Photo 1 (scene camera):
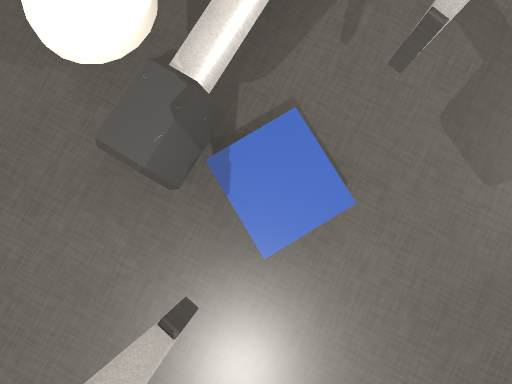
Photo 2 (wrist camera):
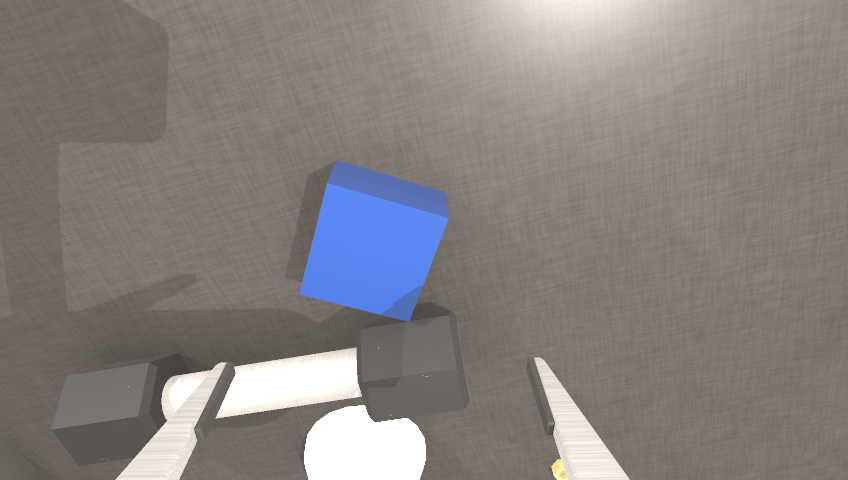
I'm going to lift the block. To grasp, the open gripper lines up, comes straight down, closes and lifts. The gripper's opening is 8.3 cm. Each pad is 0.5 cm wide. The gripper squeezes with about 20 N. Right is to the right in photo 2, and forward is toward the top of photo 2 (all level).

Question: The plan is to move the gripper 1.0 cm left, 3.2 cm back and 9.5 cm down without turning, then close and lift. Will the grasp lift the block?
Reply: No

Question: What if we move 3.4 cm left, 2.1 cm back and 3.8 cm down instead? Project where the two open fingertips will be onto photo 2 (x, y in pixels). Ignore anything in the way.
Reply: (185, 342) and (409, 339)

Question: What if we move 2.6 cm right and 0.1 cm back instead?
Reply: (326, 368) and (614, 364)

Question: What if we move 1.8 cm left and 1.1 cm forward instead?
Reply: (160, 338) and (464, 333)
